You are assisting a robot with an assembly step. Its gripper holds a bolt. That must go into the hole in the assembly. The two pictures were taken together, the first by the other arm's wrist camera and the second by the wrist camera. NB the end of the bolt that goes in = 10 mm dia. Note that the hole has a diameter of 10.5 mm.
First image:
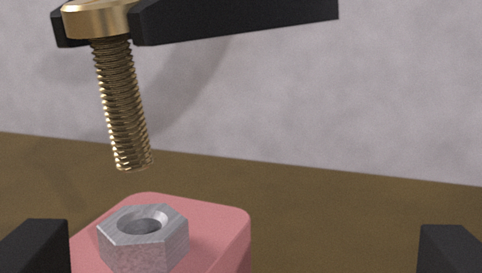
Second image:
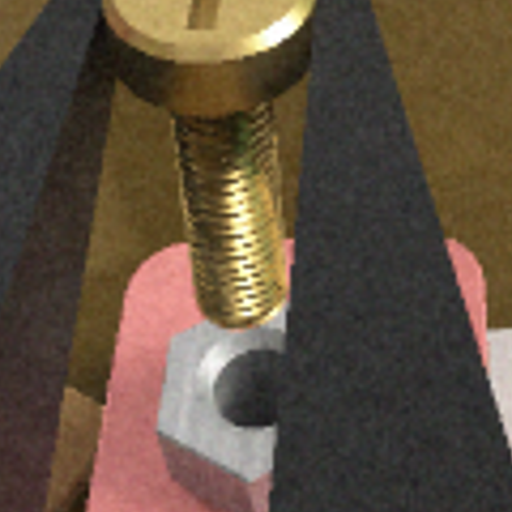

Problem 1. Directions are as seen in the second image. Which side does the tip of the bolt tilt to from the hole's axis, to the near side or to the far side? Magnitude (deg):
3° to the near side
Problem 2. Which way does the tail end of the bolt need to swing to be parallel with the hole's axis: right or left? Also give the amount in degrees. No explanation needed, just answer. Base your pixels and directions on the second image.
5° left
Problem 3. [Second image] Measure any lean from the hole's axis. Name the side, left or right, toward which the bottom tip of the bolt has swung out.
left
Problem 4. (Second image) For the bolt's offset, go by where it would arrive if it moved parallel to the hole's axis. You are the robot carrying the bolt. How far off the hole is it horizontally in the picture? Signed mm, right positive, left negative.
+0.6 mm
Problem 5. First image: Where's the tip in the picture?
(135, 164)
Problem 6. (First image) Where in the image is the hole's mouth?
(142, 221)
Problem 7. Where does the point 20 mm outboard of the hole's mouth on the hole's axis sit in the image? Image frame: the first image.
(135, 154)
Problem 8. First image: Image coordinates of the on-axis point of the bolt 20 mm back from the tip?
(120, 92)
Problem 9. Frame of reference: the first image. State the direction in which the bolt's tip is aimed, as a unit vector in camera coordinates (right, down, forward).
[0.11, 0.92, 0.38]
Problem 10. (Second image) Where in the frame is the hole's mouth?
(256, 379)
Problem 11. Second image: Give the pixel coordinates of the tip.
(241, 295)
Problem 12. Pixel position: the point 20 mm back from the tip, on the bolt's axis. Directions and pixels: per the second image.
(228, 163)
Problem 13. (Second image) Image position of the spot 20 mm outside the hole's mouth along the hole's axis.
(230, 274)
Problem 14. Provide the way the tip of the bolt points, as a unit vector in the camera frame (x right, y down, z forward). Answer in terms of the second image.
[0.00, 0.79, 0.62]
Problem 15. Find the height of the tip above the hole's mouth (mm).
16.9
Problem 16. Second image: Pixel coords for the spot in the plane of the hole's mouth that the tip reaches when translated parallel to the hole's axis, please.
(262, 382)
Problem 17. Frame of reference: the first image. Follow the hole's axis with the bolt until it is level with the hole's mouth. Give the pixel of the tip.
(140, 220)
